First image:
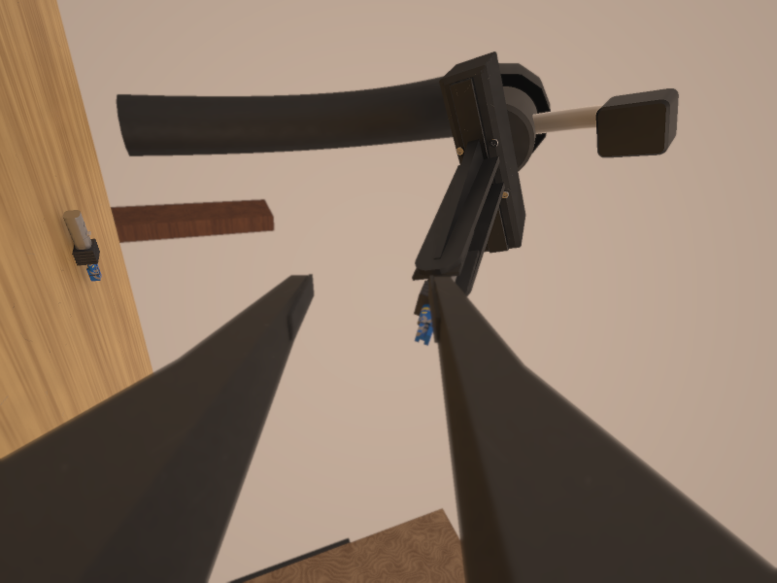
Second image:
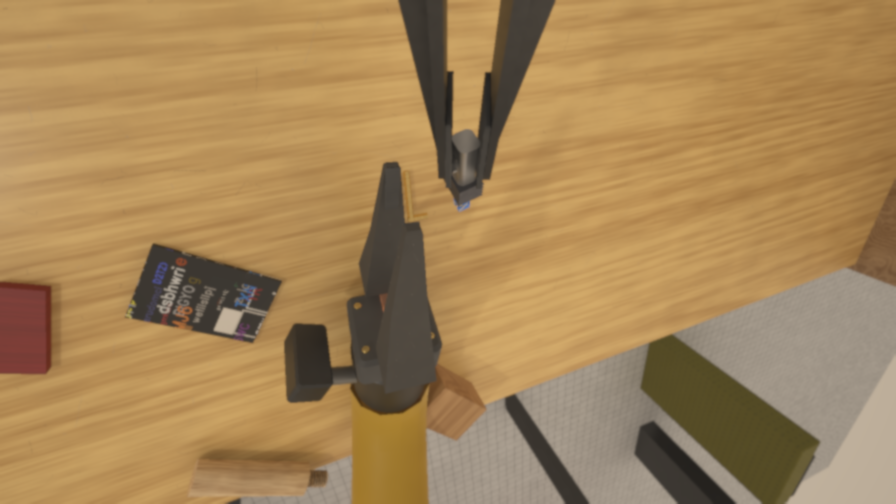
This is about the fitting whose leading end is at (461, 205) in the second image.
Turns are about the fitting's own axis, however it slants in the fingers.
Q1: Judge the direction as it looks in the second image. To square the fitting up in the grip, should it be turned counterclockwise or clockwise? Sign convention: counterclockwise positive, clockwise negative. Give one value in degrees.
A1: -29
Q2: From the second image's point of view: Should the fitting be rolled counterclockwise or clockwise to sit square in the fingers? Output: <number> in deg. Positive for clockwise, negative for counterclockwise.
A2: 29
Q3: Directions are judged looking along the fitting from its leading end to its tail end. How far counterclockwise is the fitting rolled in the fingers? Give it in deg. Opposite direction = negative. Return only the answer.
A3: -29
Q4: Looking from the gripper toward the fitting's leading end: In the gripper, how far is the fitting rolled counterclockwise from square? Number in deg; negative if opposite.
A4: 29
